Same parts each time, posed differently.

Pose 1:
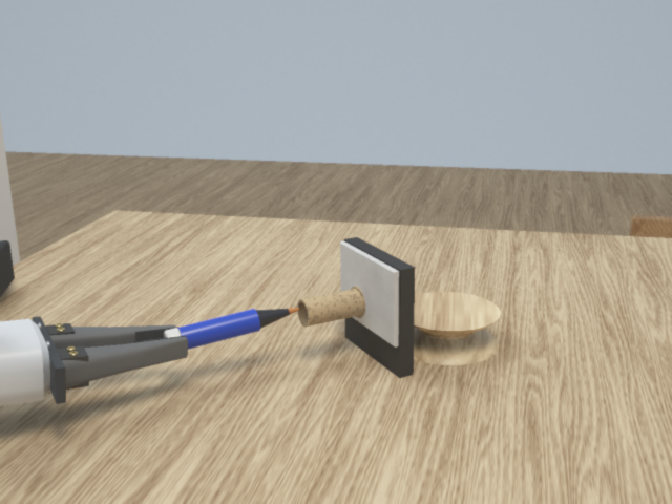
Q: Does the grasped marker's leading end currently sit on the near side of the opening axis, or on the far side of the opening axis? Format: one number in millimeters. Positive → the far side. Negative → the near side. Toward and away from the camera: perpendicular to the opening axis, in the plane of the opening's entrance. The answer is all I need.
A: +4.1
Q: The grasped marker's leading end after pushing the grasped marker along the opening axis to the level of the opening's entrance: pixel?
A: (299, 308)
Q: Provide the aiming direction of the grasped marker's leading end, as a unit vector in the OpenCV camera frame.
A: [0.92, -0.21, 0.34]

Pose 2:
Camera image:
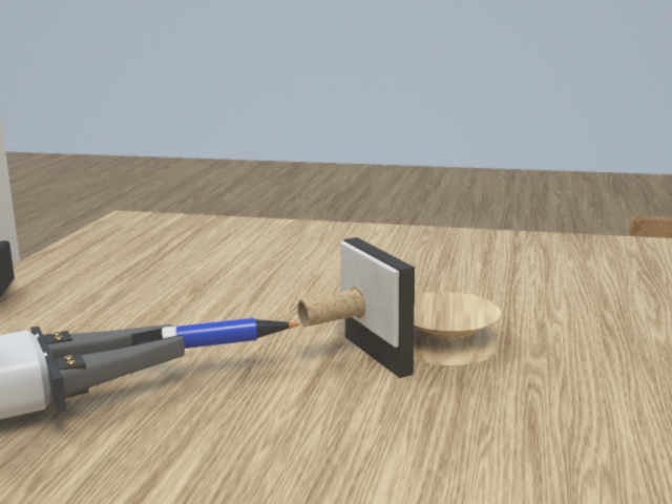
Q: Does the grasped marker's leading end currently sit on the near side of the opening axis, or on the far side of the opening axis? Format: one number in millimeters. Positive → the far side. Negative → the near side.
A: +3.5
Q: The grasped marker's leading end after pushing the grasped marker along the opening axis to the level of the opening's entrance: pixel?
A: (303, 323)
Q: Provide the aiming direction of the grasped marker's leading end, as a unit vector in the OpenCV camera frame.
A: [0.98, -0.09, 0.19]

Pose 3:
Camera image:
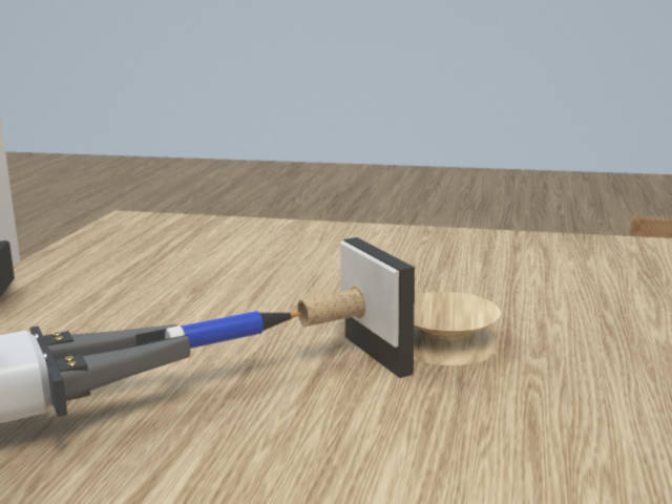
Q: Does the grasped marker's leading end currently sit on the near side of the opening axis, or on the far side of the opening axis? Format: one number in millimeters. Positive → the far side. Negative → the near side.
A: 0.0
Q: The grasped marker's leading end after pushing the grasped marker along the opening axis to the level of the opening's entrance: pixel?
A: (302, 313)
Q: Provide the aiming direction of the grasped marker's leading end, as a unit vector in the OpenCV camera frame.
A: [0.89, -0.15, 0.44]

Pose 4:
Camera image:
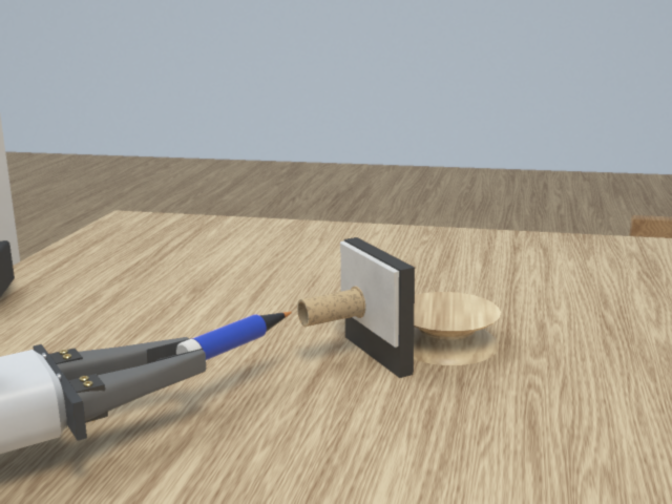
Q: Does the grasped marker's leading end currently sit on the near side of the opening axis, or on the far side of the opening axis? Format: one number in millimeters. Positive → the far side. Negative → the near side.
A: +3.9
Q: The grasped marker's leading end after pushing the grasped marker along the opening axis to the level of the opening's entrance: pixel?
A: (300, 310)
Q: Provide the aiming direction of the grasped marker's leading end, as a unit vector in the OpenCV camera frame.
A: [0.66, -0.23, 0.71]
